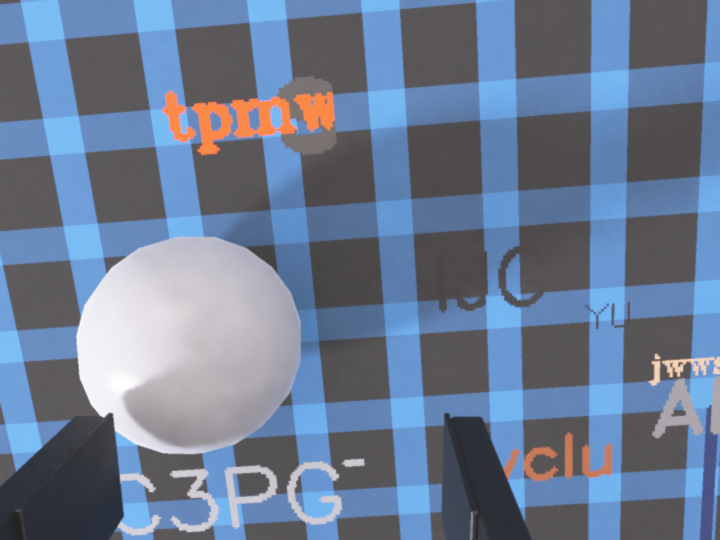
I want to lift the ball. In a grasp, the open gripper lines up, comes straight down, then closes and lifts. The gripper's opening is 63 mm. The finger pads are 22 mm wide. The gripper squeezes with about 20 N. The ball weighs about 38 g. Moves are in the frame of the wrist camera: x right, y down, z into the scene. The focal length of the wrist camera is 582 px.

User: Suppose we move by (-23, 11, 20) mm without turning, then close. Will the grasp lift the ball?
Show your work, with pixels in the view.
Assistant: Open fingertips: (57, 483) and (330, 484)
Their height above the table: 34 mm
Way in: clear.
The fingers overlap it by 6 mm from their tips.
They meet a corner or a slope.
That's too steep for friction to hold.
Answer: No

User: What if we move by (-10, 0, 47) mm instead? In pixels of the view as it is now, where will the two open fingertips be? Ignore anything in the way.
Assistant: (152, 408) and (380, 408)

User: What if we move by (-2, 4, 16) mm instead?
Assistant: (141, 459) and (425, 459)

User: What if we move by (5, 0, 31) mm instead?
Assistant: (189, 423) and (444, 424)

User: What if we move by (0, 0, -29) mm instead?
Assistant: (38, 531) and (470, 533)

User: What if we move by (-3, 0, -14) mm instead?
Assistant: (69, 493) and (438, 494)

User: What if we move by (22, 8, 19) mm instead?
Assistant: (249, 470) and (526, 471)
